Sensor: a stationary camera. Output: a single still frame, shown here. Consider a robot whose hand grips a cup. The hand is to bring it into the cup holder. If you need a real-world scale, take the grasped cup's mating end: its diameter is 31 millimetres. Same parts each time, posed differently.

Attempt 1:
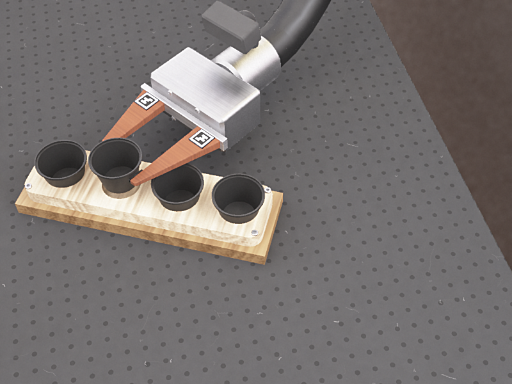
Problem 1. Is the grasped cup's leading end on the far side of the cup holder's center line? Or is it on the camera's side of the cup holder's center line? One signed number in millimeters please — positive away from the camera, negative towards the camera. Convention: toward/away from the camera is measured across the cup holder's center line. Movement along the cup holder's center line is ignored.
0
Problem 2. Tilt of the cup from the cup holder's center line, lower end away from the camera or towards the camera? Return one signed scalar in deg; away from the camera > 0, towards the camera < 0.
0
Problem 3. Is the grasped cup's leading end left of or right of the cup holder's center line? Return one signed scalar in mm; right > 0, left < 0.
0
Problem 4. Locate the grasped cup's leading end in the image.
[120, 179]
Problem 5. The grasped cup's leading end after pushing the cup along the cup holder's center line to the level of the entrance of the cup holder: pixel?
[121, 183]

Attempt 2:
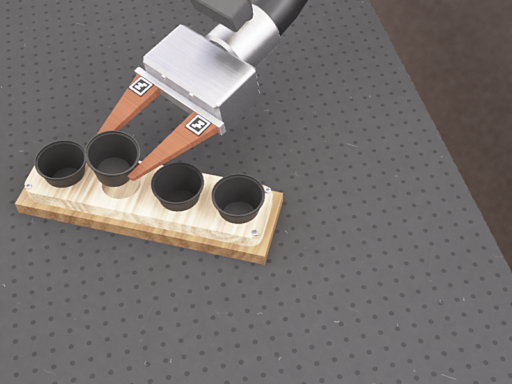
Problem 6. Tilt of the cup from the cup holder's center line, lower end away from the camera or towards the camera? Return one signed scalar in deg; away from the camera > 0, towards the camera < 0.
8
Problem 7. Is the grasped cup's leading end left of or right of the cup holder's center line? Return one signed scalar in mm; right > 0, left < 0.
-4
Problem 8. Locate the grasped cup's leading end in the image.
[114, 171]
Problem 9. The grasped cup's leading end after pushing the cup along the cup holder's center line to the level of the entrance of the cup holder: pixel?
[117, 183]

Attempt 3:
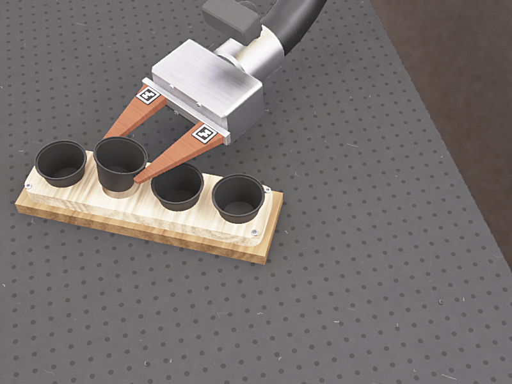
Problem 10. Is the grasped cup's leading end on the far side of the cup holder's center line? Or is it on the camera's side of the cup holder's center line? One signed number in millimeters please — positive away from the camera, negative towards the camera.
-2
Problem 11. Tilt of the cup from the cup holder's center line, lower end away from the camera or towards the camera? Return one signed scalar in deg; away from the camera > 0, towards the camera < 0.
-2
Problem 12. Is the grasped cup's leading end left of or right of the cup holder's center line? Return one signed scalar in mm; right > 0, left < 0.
-3
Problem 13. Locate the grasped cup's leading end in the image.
[116, 179]
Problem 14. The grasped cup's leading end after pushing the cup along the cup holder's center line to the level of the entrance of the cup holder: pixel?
[118, 186]

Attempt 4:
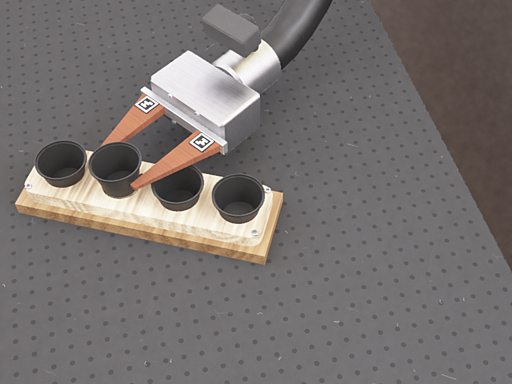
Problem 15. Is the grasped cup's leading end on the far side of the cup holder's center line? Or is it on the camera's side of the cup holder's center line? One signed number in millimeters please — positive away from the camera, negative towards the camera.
-4
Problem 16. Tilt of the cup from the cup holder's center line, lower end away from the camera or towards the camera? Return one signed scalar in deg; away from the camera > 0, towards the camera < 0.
-2
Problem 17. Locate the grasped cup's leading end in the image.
[121, 183]
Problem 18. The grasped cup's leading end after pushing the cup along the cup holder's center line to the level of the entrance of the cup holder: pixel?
[122, 186]
